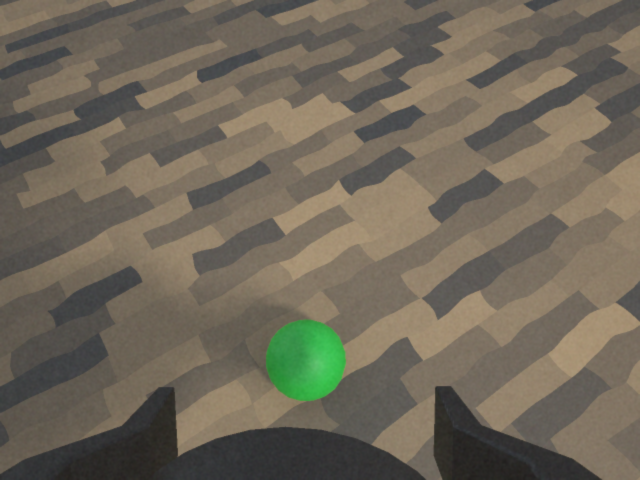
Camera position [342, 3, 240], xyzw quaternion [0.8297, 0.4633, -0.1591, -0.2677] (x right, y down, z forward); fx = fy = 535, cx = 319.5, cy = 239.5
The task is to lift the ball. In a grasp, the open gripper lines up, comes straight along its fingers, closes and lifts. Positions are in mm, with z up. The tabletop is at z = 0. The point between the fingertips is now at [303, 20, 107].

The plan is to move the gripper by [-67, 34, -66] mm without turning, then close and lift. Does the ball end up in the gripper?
No

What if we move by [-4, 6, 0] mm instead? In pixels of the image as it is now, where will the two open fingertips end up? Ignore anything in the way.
[192, 397] and [443, 397]

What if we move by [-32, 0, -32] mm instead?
[161, 369] and [357, 368]
